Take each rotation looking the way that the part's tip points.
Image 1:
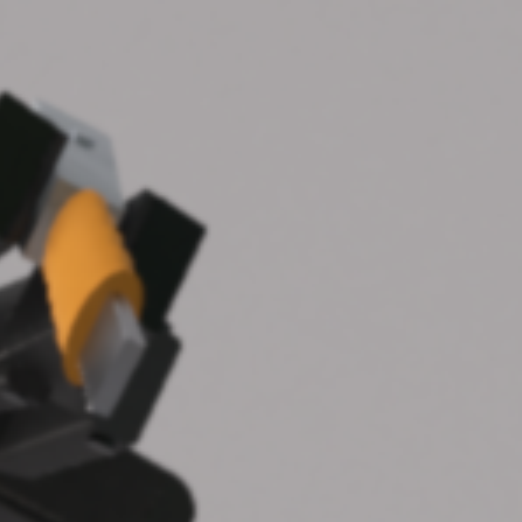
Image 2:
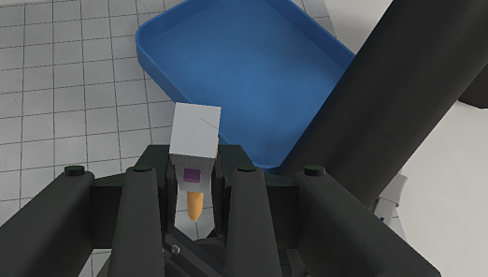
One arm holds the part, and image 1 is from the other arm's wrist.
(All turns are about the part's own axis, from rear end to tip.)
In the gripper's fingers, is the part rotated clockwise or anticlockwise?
clockwise
